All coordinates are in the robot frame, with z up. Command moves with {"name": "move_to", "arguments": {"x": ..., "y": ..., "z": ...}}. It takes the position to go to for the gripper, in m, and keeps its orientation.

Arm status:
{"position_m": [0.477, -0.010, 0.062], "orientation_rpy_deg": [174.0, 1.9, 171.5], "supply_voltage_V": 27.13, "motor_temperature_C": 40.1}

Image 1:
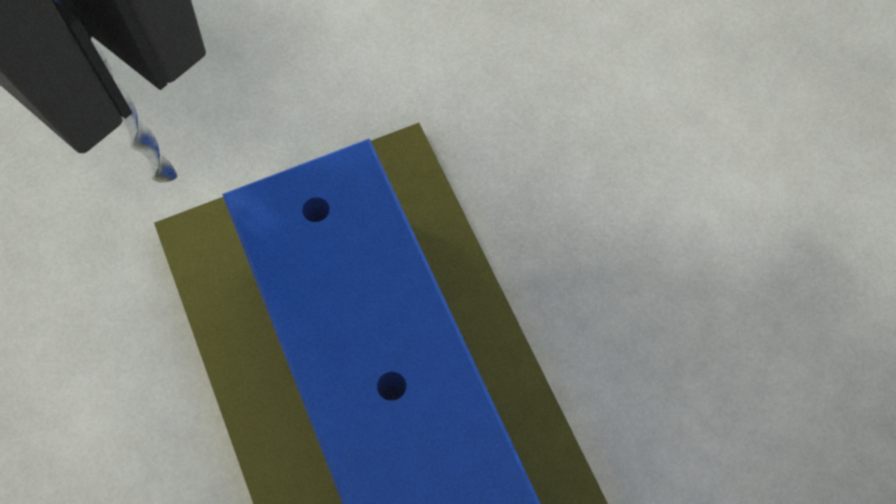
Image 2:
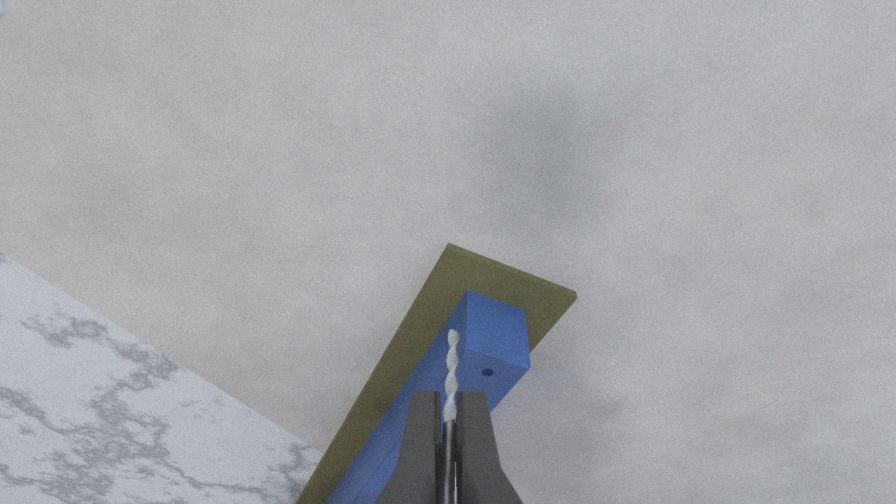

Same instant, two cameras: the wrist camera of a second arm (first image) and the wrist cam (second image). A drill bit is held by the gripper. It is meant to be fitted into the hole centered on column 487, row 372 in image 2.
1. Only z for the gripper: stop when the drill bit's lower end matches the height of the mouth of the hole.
{"name": "move_to", "arguments": {"x": 0.477, "y": -0.010, "z": 0.061}}
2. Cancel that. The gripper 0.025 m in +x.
{"name": "move_to", "arguments": {"x": 0.502, "y": -0.010, "z": 0.062}}
